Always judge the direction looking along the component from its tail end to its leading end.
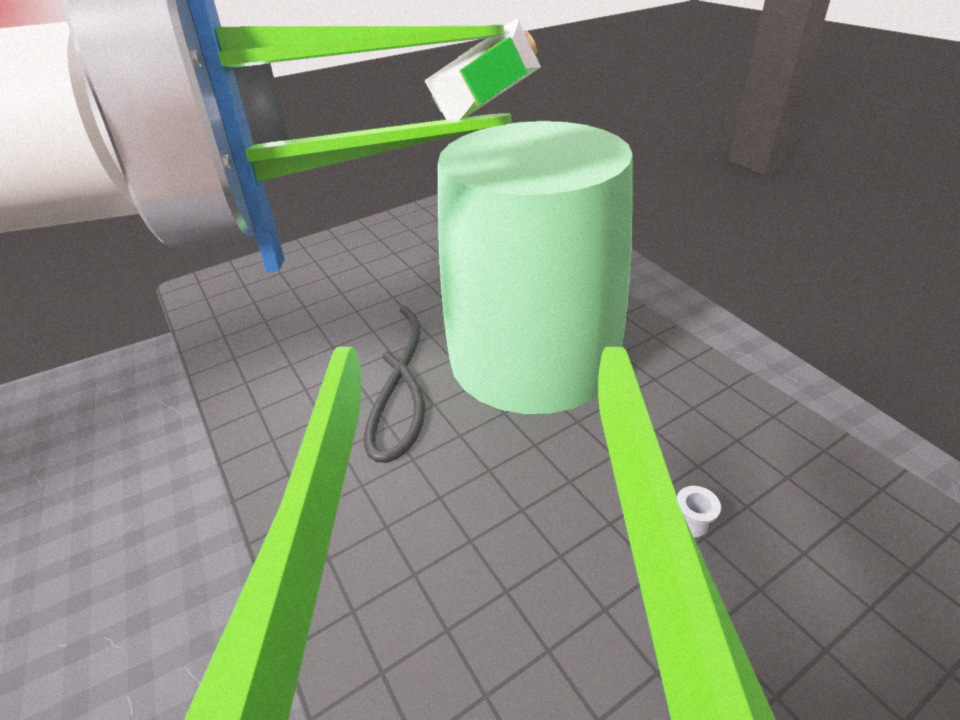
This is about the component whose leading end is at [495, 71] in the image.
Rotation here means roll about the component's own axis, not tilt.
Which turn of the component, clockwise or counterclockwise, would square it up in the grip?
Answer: Counterclockwise
